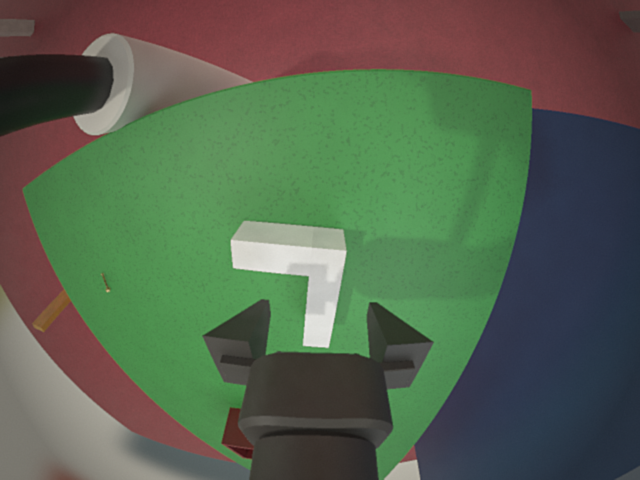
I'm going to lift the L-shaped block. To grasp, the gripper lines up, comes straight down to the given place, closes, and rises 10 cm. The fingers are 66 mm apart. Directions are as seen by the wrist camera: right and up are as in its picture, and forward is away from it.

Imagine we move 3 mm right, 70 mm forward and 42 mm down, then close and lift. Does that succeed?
Yes.
